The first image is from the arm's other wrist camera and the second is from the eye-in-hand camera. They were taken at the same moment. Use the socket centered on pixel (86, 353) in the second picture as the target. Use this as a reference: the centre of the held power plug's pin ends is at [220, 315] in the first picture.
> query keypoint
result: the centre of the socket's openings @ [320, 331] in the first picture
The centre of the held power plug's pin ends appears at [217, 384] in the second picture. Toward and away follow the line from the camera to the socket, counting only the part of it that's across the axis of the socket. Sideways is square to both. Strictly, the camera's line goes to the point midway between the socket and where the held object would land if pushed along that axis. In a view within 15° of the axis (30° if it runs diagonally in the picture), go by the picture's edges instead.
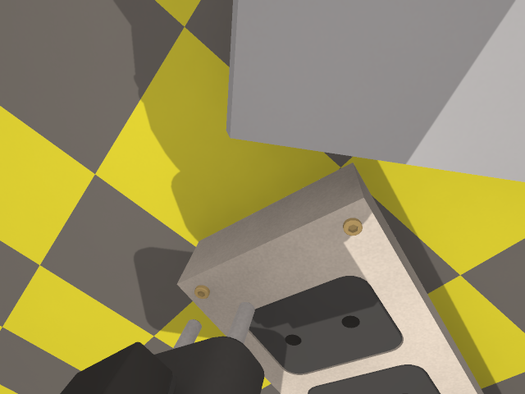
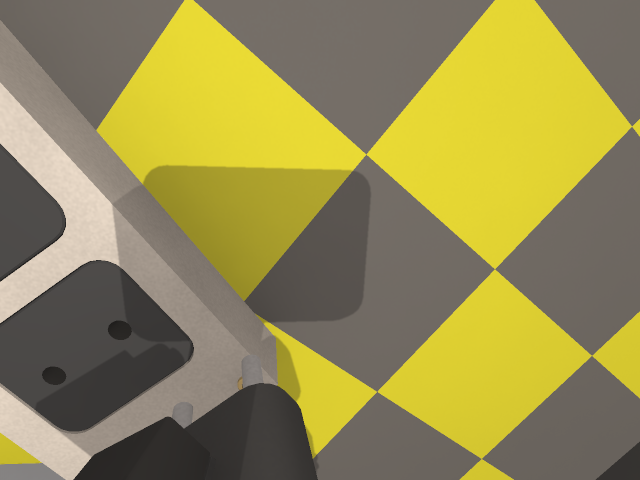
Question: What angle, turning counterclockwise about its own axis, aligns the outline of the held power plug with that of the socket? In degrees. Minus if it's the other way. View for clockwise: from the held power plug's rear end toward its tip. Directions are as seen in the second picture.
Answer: 1
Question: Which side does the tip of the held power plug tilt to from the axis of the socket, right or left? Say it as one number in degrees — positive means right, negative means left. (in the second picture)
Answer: -6
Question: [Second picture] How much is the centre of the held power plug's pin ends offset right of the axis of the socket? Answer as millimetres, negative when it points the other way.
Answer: 29.1
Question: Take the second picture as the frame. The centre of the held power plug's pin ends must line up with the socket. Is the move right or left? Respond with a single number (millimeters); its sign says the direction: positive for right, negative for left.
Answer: -29.1
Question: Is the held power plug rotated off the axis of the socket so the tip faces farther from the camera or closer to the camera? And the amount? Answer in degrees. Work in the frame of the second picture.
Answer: 0°
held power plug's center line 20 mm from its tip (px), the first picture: [189, 382]
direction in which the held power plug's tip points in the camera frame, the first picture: [0.23, -0.42, 0.88]
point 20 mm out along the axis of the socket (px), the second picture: [37, 420]
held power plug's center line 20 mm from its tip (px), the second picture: [215, 460]
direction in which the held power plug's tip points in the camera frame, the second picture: [-0.23, -0.35, 0.91]
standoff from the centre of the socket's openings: 4.8 mm
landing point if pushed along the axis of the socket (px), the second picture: [219, 371]
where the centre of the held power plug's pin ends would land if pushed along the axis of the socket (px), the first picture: [224, 302]
